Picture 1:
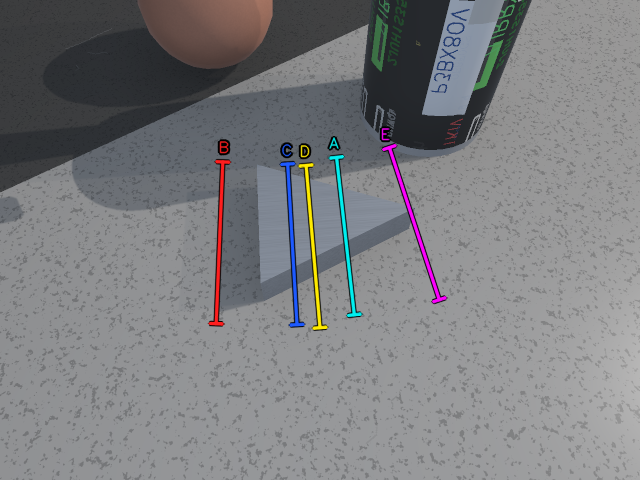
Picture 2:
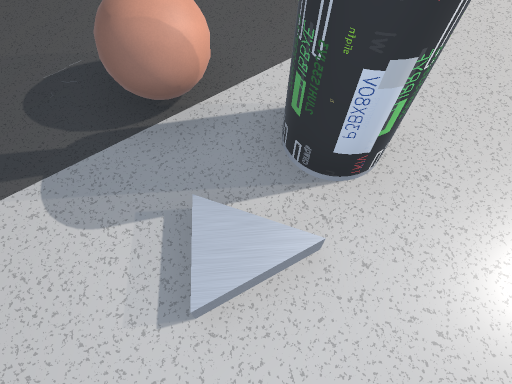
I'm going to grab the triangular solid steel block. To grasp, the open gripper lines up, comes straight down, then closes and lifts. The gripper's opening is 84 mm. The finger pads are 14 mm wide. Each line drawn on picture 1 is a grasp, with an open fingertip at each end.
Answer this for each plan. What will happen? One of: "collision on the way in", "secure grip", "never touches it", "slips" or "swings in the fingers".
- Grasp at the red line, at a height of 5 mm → never touches it
